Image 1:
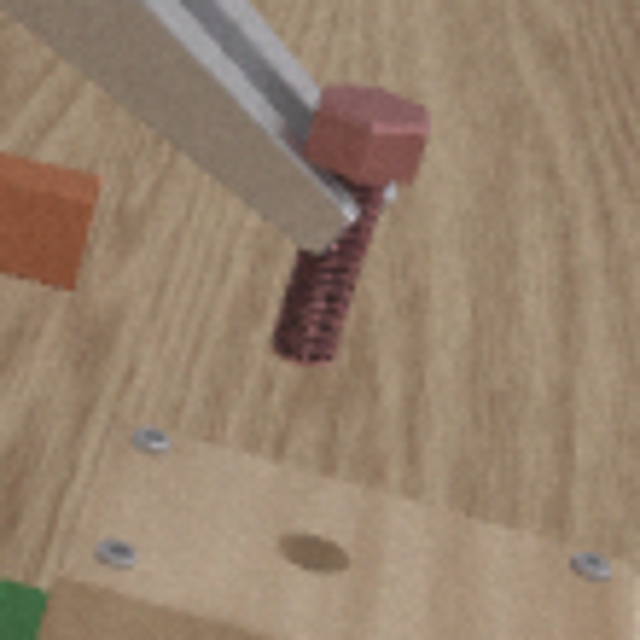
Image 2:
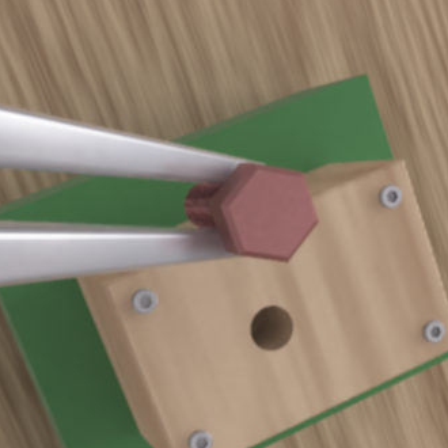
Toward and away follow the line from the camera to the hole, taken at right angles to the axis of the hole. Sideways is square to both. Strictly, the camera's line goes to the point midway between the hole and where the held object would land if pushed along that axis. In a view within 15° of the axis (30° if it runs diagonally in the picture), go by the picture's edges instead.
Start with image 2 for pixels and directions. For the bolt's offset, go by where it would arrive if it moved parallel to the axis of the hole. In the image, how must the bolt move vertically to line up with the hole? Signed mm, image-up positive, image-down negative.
-18.0 mm
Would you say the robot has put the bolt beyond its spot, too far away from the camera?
No
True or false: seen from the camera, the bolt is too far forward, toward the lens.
True
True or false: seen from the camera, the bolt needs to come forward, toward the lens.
False
